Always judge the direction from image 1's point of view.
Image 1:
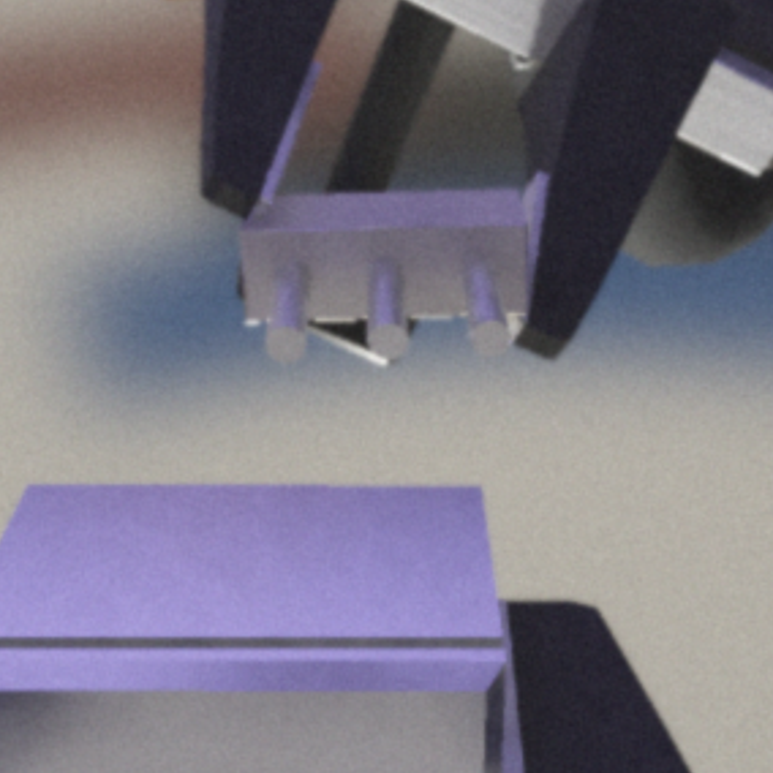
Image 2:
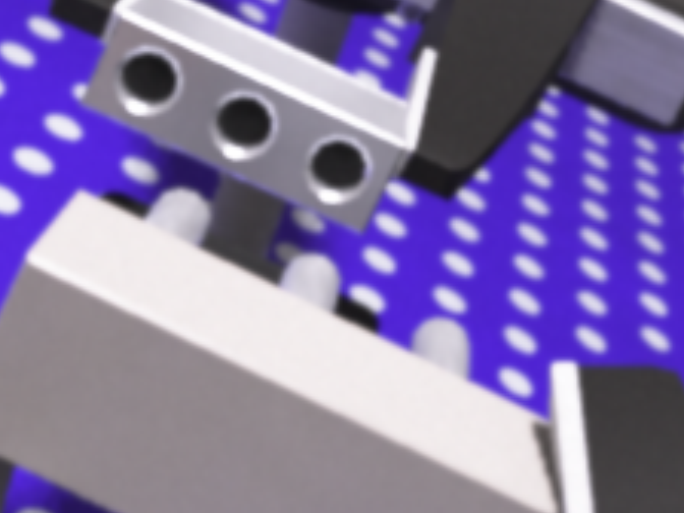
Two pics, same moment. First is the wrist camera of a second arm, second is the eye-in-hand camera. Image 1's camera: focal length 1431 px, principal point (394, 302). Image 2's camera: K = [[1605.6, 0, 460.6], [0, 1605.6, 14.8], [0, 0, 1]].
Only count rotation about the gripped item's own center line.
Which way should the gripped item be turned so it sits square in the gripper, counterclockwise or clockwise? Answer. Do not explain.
Clockwise
